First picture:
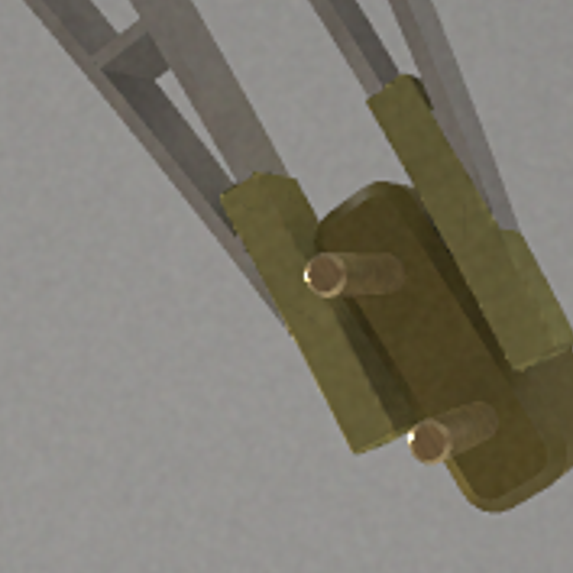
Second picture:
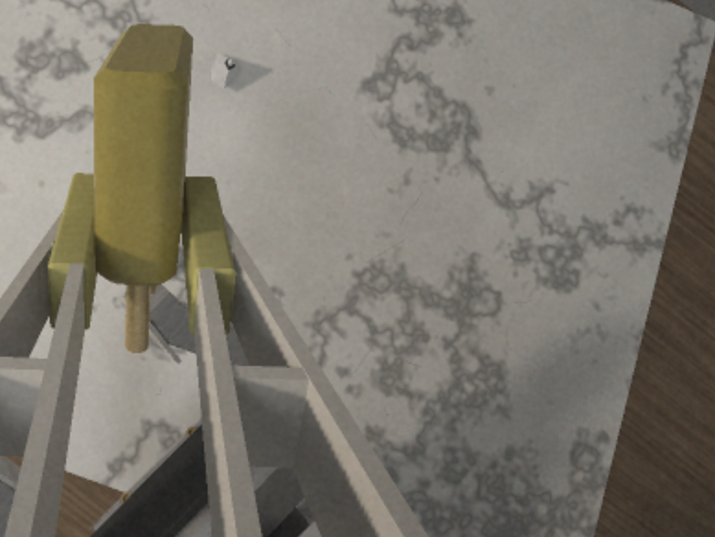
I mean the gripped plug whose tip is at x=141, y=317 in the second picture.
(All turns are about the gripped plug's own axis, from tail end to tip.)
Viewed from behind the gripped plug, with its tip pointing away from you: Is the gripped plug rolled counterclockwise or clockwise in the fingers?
clockwise

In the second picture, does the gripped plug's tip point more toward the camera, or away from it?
away
